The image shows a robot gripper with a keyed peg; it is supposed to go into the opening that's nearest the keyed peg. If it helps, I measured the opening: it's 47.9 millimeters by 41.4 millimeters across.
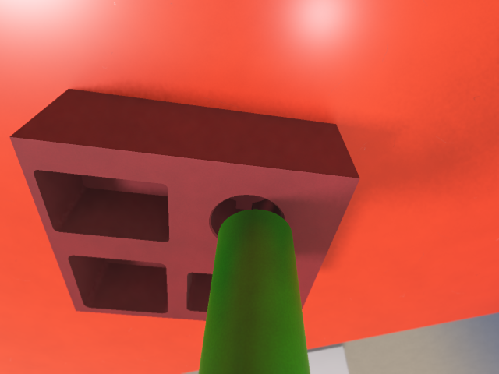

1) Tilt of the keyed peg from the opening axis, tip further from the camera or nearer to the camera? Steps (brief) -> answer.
If it were straight, the keyed peg would be seen about 48° from end-on
It's seen about 45° from end-on
Its rear end leans 48 - 45 = 3° nearer to the camera, so its tip points further from the camera
Answer: Further

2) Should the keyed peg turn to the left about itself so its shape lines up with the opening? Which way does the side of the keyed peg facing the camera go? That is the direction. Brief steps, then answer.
Across its tip, its midline runs from (221, 235) to (289, 236)
Matched to the opening, that would run from (221, 232) to (288, 239)
So it's rolled about 8° to the left
Answer: No

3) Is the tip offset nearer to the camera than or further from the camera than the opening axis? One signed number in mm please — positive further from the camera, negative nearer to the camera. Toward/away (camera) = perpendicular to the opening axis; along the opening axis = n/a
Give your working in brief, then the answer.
Tip at (255, 236), opening at (247, 223)
Gap along the axis ≈ 8.4 mm
Pushed straight in, it lands at (255, 225)
Its miss has a component of 1.3 px further from the camera
Scale that way ≈ 1.24 px/mm
Offset = 1.3 / 1.24 = 1.0 mm
Answer: 1.0

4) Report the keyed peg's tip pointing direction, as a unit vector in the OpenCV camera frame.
[0.01, -0.58, 0.82]

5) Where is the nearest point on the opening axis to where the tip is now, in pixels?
(246, 234)

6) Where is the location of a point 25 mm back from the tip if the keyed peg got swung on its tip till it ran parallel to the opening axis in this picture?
(255, 274)
